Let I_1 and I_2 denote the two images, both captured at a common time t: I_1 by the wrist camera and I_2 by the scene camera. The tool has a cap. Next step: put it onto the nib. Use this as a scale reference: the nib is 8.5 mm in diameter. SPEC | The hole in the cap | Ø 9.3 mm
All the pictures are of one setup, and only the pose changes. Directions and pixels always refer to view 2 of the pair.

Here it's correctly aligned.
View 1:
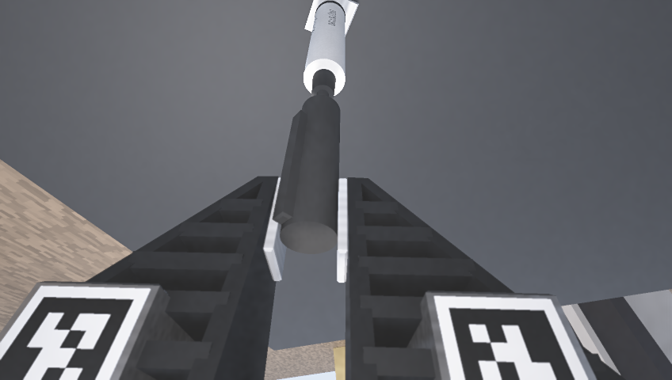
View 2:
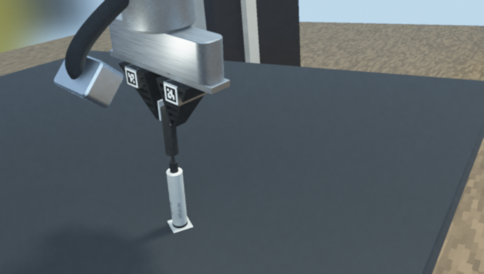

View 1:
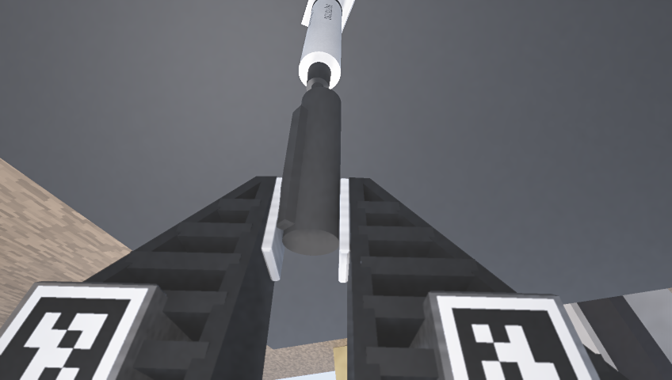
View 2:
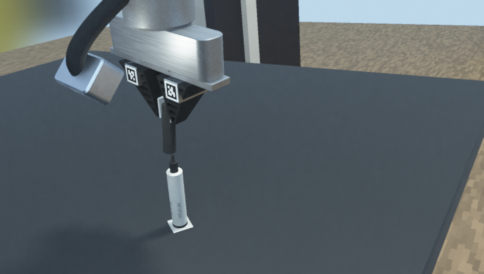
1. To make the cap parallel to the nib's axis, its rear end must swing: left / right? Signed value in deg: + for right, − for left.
-4
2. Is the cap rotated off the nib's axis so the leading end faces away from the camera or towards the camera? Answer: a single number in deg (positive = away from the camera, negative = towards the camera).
-3
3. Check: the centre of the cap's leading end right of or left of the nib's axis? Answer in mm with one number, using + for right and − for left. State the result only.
-2.2
